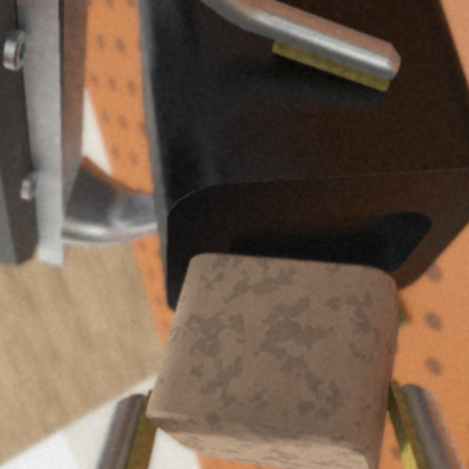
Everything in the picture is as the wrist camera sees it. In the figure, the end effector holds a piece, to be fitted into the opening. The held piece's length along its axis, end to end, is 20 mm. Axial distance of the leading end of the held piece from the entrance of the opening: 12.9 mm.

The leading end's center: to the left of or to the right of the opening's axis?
Left
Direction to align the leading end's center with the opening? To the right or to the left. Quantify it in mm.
4.6 mm right
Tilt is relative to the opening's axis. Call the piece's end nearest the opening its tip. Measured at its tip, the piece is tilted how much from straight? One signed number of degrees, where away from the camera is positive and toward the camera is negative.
+6.8°
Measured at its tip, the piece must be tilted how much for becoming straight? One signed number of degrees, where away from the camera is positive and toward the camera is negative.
-6.8°
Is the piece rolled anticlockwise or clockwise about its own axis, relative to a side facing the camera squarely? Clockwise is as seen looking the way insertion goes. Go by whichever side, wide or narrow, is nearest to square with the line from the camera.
Anticlockwise
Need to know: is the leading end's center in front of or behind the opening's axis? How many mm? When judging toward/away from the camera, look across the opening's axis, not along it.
19.3 mm in front
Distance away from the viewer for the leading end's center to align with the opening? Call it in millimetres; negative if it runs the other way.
19.3
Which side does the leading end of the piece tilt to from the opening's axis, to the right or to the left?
Right
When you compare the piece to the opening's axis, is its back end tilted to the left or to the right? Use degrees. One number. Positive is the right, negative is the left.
-20.7
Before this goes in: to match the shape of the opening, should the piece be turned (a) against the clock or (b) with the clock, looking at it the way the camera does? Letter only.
b
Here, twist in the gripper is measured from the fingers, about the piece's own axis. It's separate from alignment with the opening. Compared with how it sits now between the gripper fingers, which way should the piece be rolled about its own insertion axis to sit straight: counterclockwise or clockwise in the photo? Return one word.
clockwise
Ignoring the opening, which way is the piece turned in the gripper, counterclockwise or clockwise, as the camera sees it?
It's turned counterclockwise in the gripper.
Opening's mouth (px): (323, 255)
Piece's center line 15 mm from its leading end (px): (274, 406)
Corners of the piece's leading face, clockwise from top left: (188, 250), (391, 268), (396, 333), (227, 314)
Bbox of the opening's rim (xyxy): [219, 208, 446, 296]
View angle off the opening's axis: 66.4 degrees
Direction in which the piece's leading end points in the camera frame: [0.21, -0.90, 0.39]
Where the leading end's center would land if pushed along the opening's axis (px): (281, 205)
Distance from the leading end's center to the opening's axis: 19.9 mm
